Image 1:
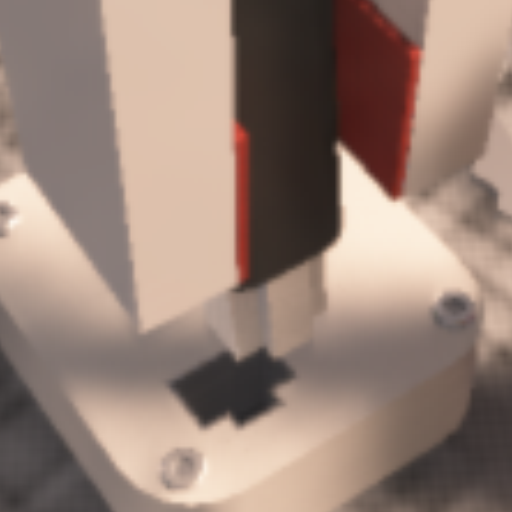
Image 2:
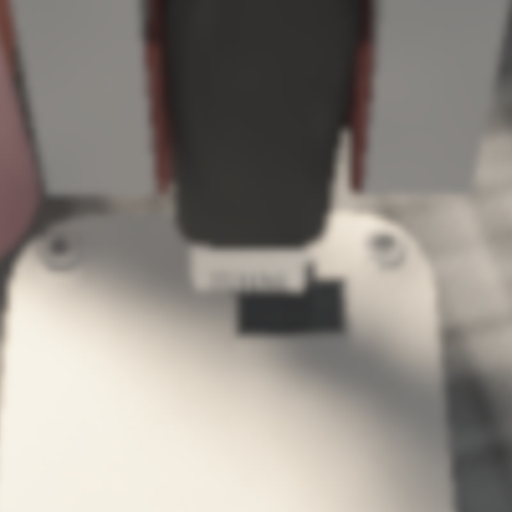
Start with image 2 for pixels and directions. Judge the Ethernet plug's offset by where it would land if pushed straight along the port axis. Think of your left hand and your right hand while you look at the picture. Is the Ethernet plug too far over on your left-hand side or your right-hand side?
It's too far over on the left-hand side.
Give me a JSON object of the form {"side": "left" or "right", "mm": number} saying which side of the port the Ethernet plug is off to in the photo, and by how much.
{"side": "left", "mm": 5.0}
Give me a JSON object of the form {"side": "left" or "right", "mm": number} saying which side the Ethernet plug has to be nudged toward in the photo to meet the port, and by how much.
{"side": "right", "mm": 5.0}
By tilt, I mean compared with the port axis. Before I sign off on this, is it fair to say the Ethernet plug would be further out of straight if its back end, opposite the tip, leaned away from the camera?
No
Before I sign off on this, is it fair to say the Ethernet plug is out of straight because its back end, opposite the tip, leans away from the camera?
No
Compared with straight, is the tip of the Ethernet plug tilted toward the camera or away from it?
The tip is tilted 3.3° away from the camera.
